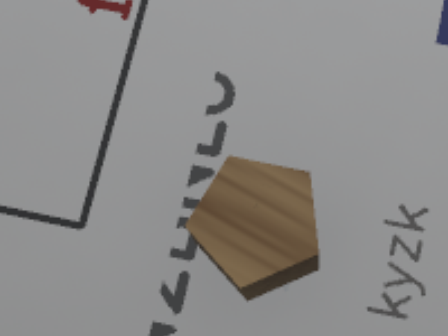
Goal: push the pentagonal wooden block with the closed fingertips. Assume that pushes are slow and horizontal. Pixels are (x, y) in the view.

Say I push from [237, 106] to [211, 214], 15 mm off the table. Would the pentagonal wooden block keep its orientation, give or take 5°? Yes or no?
No
